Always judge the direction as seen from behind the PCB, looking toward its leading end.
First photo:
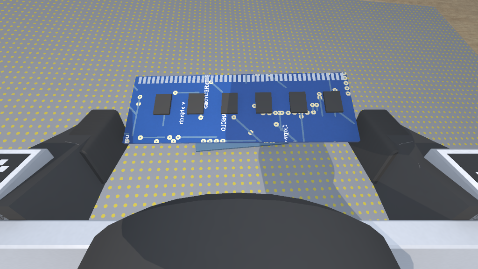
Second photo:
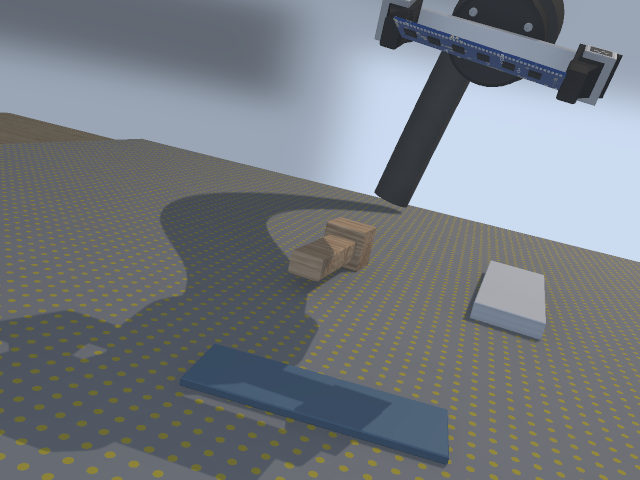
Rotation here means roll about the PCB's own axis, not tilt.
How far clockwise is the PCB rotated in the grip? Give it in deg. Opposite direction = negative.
-2.1

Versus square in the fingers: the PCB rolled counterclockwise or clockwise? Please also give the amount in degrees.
Counterclockwise, 2.1°
